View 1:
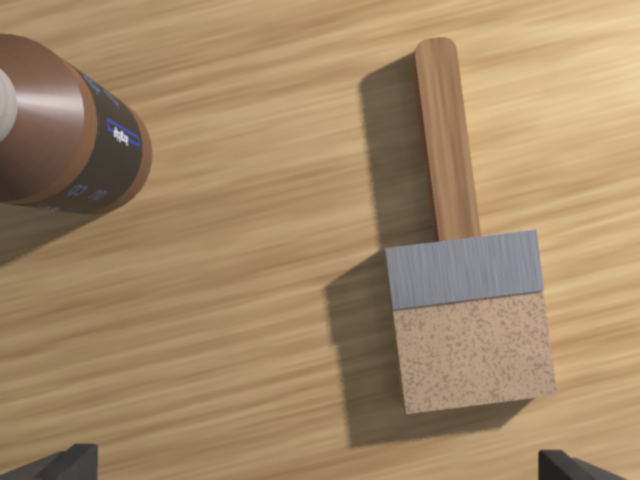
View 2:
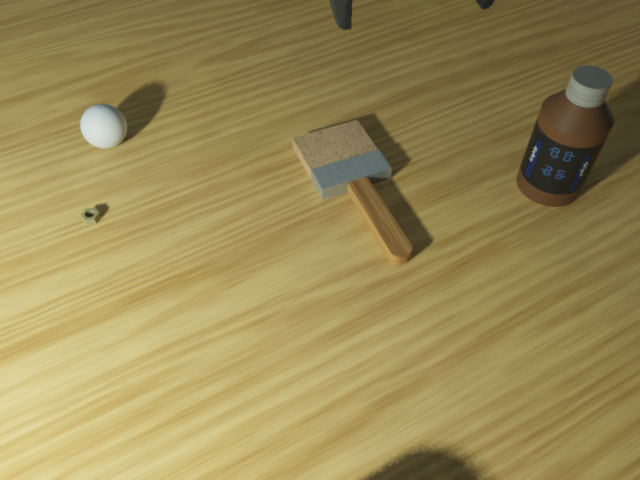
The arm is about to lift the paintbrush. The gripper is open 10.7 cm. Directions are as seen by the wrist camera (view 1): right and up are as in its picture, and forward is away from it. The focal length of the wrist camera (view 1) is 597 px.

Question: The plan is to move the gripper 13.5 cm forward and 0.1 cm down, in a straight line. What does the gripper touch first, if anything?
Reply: The paintbrush
